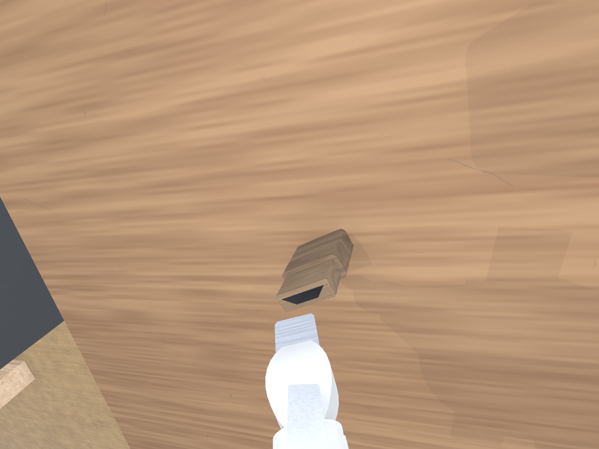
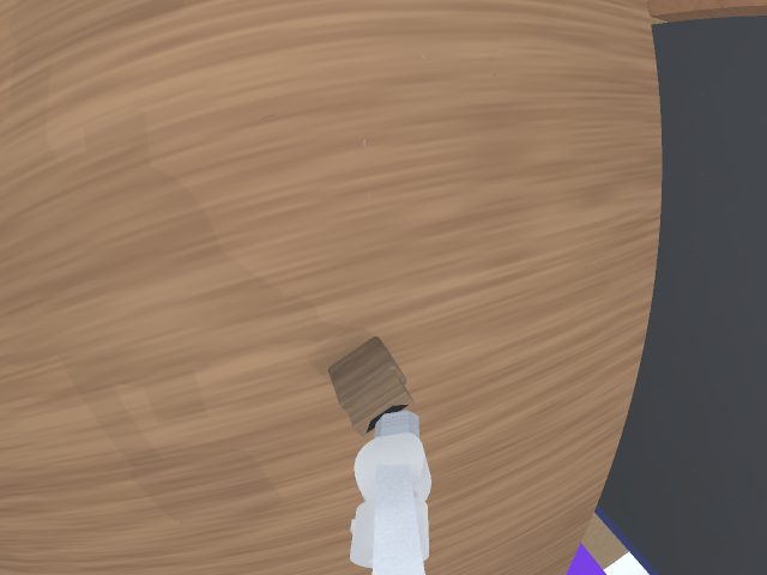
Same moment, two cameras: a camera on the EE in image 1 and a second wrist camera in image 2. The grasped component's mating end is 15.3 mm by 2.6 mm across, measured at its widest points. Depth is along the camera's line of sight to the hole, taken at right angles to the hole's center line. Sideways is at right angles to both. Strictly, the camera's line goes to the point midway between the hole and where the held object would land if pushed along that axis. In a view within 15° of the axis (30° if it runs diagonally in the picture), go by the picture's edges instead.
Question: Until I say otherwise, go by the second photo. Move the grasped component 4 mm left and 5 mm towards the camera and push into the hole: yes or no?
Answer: No. That move goes the wrong way. Tilt the grasped component's back end 18 deg right and 10 deg away from the camera, pivoting on its leading end. Twist it 18 deg counterclockwise, as seen from its back end. Shift the grasped component 4 mm left and 5 mm away from the camera. Then push it straight in.
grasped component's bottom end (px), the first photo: (294, 319)
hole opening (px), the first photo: (304, 296)
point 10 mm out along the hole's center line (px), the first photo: (297, 313)
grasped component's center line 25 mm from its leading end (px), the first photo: (301, 376)
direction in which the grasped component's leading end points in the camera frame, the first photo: [-0.08, -0.45, 0.89]
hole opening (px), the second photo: (384, 416)
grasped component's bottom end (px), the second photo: (396, 414)
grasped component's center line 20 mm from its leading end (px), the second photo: (394, 453)
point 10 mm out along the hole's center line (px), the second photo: (393, 433)
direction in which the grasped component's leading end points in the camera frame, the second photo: [0.05, -0.32, 0.95]
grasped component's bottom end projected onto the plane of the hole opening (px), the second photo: (390, 402)
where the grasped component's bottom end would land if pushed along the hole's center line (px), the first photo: (299, 307)
